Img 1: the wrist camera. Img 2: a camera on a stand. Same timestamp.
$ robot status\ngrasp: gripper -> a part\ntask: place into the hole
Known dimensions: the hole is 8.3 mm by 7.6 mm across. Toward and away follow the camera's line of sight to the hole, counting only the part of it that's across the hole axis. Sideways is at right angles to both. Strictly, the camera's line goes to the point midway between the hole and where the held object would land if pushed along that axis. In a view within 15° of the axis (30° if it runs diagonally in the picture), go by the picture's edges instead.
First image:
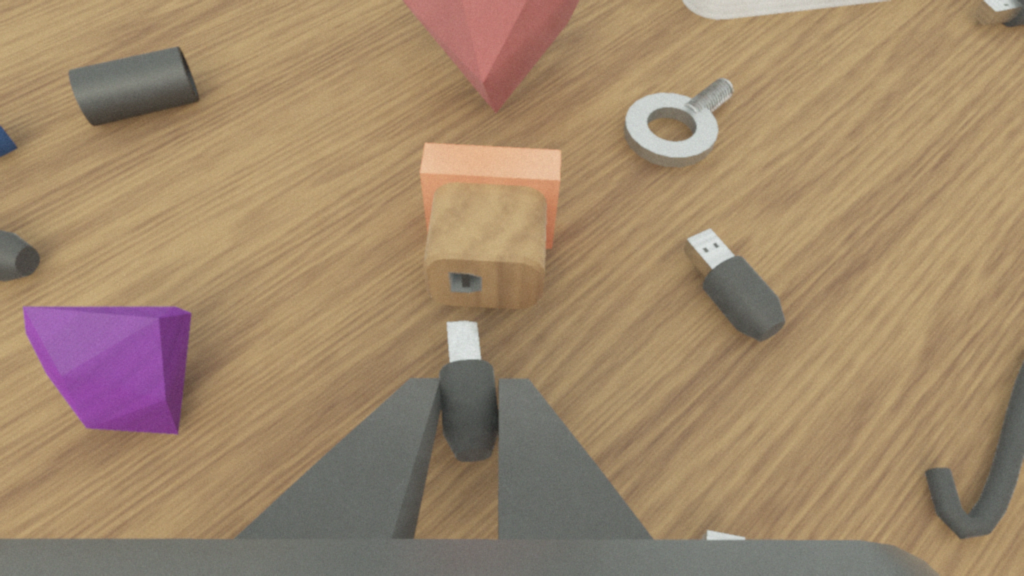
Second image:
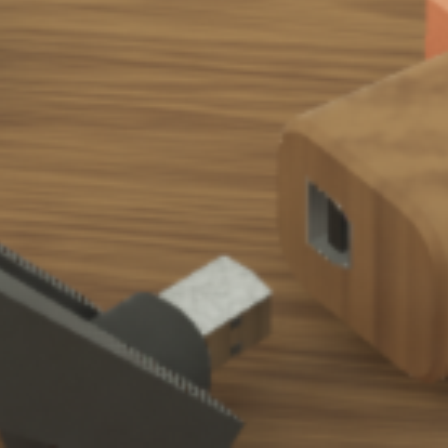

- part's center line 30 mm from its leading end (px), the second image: [48, 423]
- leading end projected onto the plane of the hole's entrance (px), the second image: [328, 261]
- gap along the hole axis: 10.9 mm
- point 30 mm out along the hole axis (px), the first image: [454, 389]
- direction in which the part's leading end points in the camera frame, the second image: [0.70, -0.32, 0.64]

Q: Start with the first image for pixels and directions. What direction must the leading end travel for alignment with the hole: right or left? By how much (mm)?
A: left, 0.4 mm
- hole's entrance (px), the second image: [328, 228]
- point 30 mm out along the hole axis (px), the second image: [103, 329]
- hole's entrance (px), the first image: [465, 283]
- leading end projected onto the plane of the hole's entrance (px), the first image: [466, 292]
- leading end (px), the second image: [249, 298]
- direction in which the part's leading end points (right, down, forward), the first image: [-0.12, -0.82, 0.56]

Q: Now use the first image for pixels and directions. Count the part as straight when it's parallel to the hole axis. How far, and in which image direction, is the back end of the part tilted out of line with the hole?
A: 10° to the right

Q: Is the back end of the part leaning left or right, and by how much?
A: Right, 10°
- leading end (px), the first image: [462, 329]
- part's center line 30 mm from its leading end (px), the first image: [472, 440]

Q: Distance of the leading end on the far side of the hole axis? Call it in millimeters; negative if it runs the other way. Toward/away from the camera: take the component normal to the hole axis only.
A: 4.6

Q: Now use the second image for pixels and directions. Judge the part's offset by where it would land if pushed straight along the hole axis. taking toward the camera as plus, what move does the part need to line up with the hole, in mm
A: +3.1 mm
